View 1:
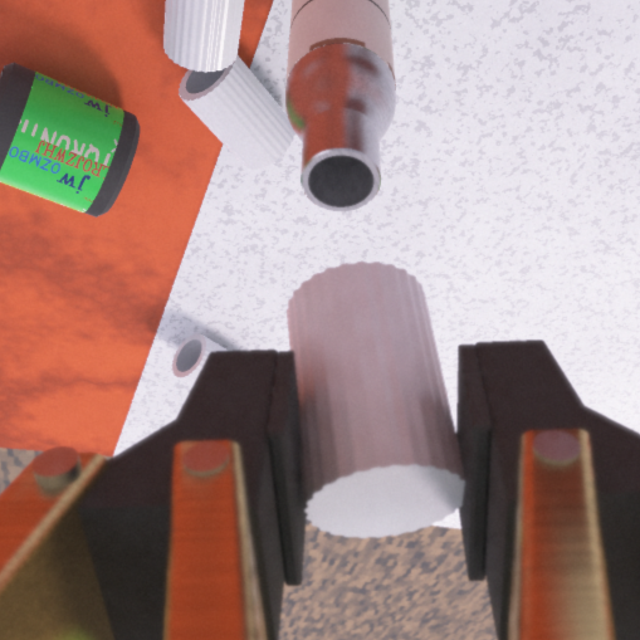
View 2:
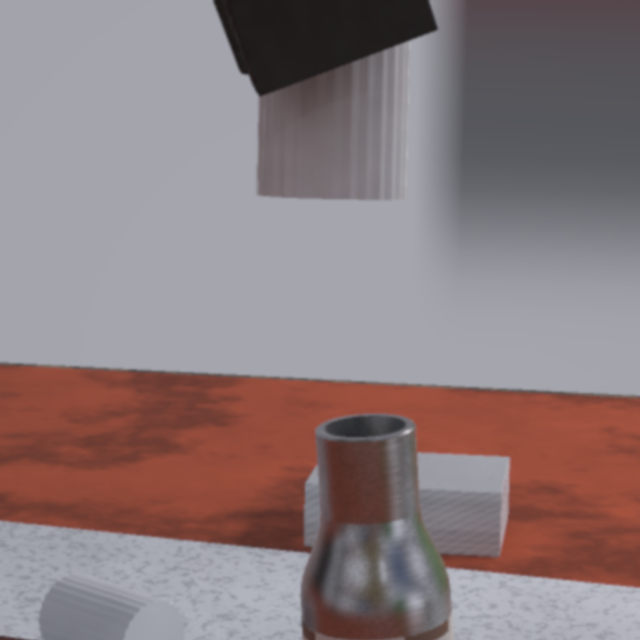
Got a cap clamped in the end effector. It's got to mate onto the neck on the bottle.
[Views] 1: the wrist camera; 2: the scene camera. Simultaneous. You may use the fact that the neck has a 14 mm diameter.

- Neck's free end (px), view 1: [340, 182]
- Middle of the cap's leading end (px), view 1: [356, 307]
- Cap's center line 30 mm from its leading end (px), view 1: [386, 497]
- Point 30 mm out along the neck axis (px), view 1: [341, 309]
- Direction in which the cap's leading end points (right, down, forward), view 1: [-0.11, -0.78, 0.61]
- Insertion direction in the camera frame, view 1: [0.00, -0.73, 0.68]
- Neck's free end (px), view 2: [365, 426]
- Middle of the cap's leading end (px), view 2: [331, 196]
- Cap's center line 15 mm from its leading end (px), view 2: [334, 85]
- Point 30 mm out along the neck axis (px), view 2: [352, 212]
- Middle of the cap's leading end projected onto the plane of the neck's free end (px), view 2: [346, 423]
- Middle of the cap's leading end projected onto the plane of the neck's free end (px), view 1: [353, 170]
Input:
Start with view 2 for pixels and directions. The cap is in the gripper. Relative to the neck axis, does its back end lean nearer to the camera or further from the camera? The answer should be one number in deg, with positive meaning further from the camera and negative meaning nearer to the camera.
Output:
7
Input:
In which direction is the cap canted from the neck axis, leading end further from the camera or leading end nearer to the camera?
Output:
Nearer
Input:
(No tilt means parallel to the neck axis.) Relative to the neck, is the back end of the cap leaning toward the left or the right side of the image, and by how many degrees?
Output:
Toward the right side, 5 degrees
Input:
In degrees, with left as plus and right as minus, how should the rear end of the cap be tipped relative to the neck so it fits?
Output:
+5°
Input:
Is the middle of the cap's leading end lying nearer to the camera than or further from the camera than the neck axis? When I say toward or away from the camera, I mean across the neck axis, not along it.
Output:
Further
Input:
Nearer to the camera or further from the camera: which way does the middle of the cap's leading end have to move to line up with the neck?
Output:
Nearer
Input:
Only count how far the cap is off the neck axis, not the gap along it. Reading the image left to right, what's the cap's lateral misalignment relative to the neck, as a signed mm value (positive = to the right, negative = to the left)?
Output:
-2.6 mm
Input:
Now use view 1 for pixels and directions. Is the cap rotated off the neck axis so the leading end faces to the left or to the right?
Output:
Left
